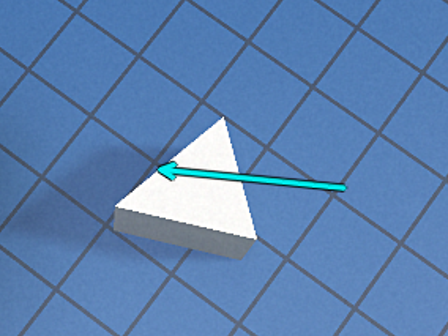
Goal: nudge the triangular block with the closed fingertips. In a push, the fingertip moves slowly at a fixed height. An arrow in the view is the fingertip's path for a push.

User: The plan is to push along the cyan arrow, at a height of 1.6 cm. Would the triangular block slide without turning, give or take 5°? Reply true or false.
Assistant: false
